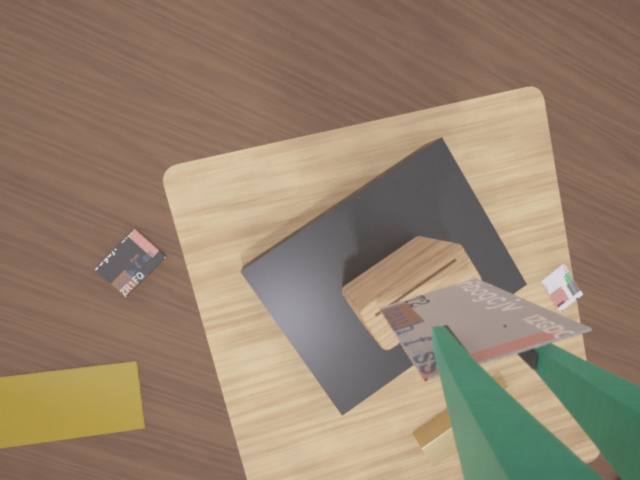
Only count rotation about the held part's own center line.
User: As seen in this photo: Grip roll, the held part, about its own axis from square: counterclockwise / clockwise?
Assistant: counterclockwise

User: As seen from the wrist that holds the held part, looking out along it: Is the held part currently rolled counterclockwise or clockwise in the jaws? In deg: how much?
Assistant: counterclockwise, 17°

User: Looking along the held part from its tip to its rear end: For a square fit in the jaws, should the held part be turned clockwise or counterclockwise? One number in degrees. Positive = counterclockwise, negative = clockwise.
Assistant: +17
